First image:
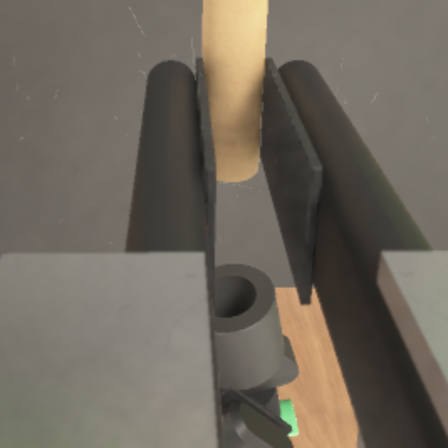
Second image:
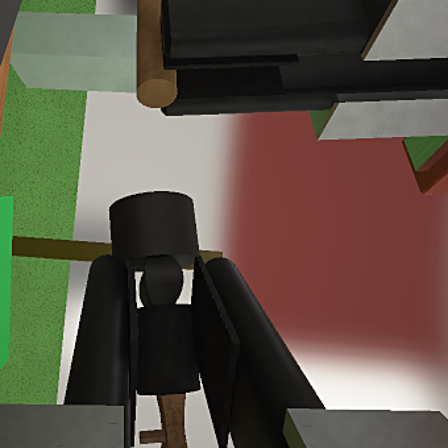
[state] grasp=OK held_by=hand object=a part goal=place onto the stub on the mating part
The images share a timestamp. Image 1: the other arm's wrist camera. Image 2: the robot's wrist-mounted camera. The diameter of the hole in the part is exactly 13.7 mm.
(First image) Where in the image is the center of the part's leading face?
[228, 295]
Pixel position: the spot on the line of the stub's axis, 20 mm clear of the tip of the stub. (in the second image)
[157, 146]
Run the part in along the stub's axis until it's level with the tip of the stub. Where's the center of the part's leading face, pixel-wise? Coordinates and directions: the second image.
[150, 97]
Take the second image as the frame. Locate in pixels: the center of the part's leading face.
[150, 205]
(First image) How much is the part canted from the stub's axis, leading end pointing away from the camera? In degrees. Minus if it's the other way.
3.8
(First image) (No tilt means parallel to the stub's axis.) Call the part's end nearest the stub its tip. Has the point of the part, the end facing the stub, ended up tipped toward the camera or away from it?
Away from it
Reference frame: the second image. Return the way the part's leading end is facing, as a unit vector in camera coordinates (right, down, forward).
[-0.08, -0.96, 0.28]
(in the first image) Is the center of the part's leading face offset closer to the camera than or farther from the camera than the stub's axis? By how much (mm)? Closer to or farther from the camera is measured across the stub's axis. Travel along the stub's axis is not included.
farther, 2.1 mm
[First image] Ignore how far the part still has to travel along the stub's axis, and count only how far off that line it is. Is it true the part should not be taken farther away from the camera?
Yes
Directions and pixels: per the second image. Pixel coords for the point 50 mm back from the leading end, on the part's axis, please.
[170, 402]
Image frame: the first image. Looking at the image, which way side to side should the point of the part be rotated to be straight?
Right
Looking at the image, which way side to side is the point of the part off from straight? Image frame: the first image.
Left
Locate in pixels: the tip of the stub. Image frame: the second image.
[156, 94]
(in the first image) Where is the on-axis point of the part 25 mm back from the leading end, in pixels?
[244, 376]
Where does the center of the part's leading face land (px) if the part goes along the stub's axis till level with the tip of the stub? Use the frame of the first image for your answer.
[234, 159]
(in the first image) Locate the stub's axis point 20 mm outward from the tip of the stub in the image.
[226, 238]
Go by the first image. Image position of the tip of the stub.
[229, 164]
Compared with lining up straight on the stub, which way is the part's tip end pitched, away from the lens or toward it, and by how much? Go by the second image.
Toward the lens, 10.8°
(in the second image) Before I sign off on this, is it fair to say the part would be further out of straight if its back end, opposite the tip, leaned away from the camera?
Yes
